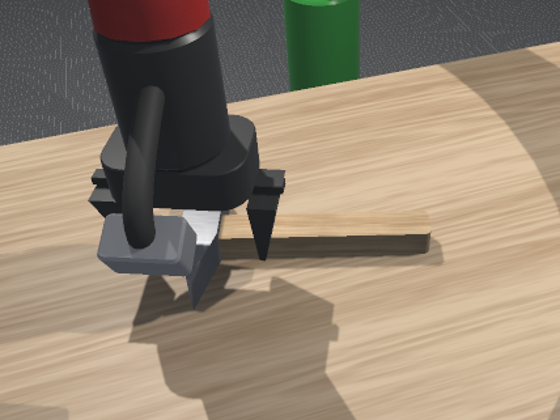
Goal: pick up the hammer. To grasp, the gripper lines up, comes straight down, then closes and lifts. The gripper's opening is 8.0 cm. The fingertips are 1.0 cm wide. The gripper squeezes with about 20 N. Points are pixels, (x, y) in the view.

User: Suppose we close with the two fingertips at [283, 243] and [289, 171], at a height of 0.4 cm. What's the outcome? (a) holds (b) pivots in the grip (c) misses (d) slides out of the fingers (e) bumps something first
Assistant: e
